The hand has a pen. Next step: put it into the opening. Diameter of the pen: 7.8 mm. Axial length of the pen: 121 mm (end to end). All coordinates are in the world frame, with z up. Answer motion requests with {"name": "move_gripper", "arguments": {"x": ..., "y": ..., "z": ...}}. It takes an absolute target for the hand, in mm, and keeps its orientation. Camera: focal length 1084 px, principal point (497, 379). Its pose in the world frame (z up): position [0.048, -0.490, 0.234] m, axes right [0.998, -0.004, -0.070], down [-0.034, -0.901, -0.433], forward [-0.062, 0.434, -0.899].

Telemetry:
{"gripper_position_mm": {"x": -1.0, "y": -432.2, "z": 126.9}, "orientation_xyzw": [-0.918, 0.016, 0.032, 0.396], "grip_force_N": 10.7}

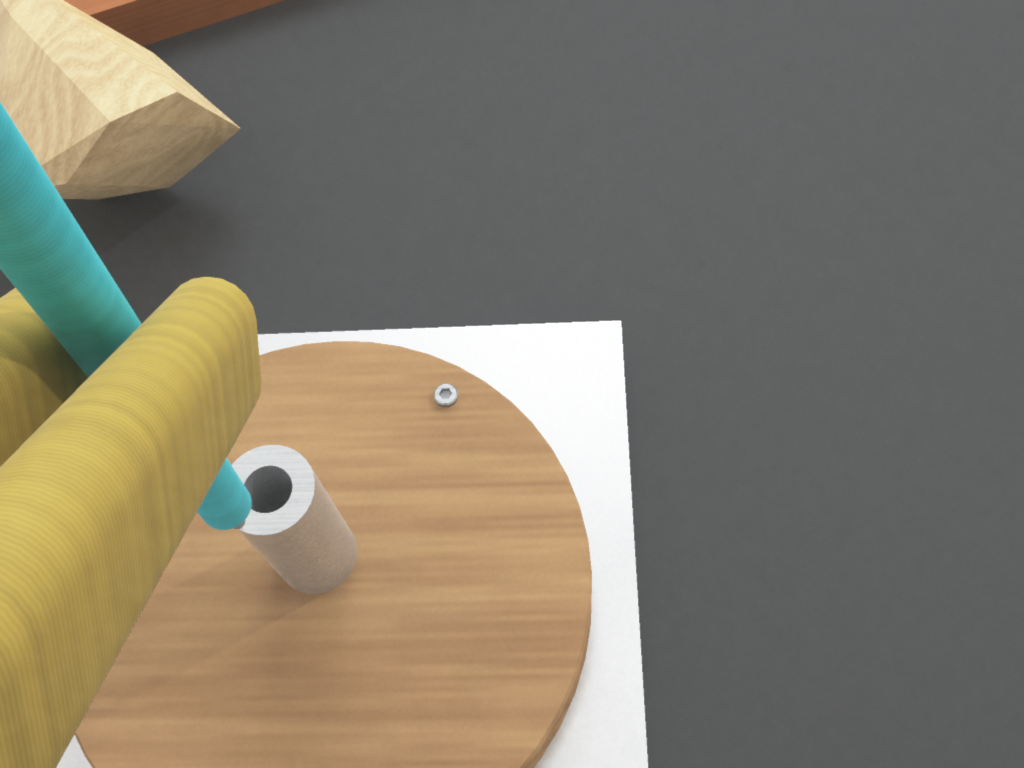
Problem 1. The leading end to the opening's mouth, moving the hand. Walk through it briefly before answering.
Now at {"x": -1.0, "y": -432.2, "z": 126.9}
Move by {"x": 2.9, "y": 7.4, "z": -2.7}
x: -1.0 + 2.9 = 1.9
y: -432.2 + 7.4 = -424.8
z: 126.9 - 2.7 = 124.2
So: {"name": "move_gripper", "arguments": {"x": 1.9, "y": -424.8, "z": 124.2}}
